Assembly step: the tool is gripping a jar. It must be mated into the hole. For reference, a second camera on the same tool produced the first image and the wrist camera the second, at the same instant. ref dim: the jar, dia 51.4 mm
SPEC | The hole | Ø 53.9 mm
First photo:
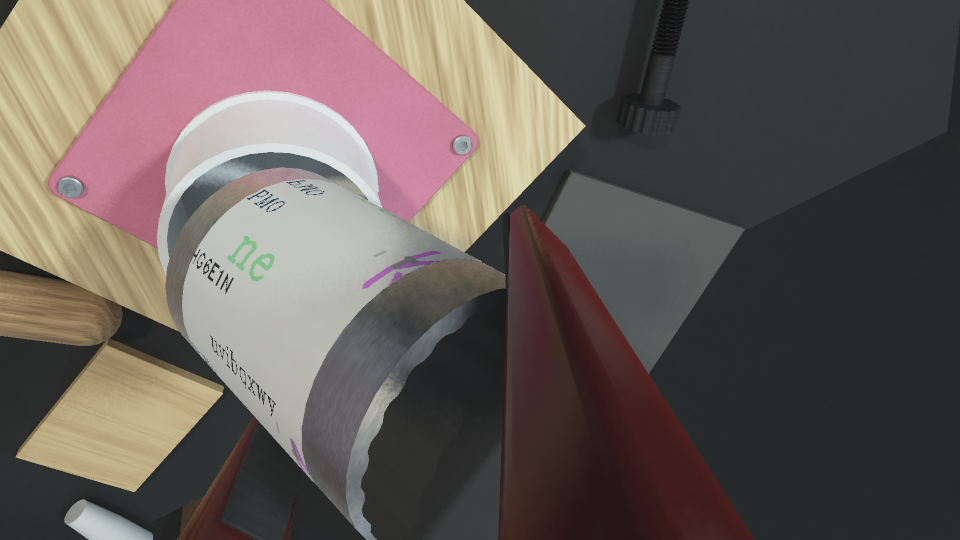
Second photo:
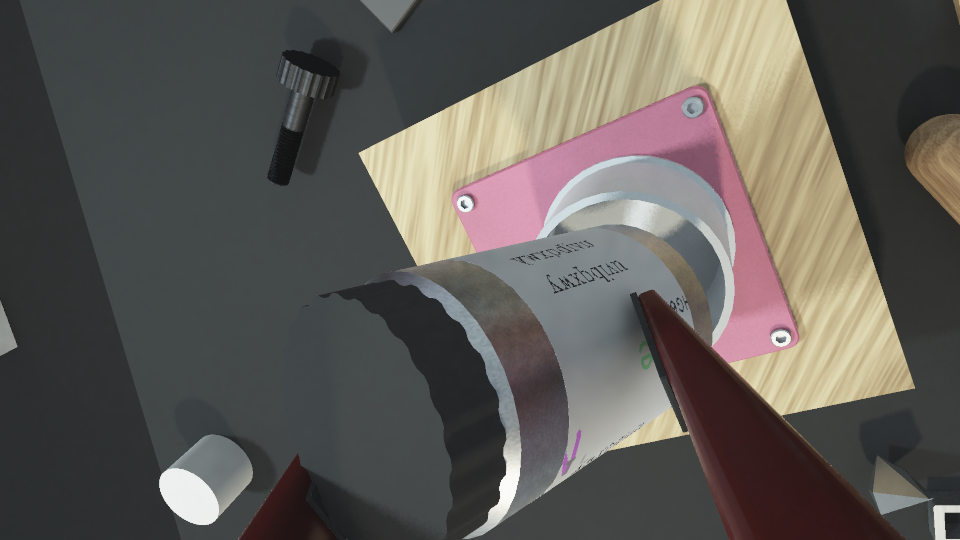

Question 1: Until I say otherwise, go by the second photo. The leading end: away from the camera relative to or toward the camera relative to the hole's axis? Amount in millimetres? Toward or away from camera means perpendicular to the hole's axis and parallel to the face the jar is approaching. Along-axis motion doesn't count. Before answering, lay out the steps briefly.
The second photo: leading end at [623, 318], hole at [624, 290]
The first photo: leading end at [271, 266], hole at [279, 247]
Let g be the gap along the axis, d the offset away from the second photo's camera, and s the offset to the right in the second photo
s ≈ 1.3 mm
In the second photo it looks 7.3 mm out along the axis: 0.42 g + 0.91 d - 0.01 s = 7.3
In the first photo it looks 4.6 mm out along the axis: 0.5 g - 0.81 d + 0.29 s = 4.6
Solving: g = 12.3 mm, d = 2.4 mm
So: away, 2.4 mm
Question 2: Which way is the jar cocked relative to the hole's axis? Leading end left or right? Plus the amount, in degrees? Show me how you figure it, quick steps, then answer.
Leading end at [623, 318]
50 mm back along its center line: [498, 371]
If it were straight, that would be at [598, 429]
The difference has a component of 112.0 px left
At about 4.88 px/mm, that's 112.0 / 4.88 = 23.0 mm
Its rear end leans asin(23.0 / 50) = 27° that way, so its leading end points right
So: right, 27 degrees
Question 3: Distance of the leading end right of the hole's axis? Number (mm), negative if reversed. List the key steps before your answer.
Leading end at [623, 318], hole at [624, 290]
Gap along the axis ≈ 12.3 mm
Pushed straight in, it lands at [627, 299]
Its miss has a component of 4.8 px right
Scale that way ≈ 3.6 px/mm
Offset = 4.8 / 3.6 = 1.3 mm
So: +1.3
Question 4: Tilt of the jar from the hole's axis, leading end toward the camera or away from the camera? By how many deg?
away, 4 degrees
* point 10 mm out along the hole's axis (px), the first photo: [279, 267]
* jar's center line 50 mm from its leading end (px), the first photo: [392, 360]
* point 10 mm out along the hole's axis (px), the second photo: [620, 305]
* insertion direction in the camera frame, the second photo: [0.30, -0.38, 0.88]
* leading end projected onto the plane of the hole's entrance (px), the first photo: [270, 241]
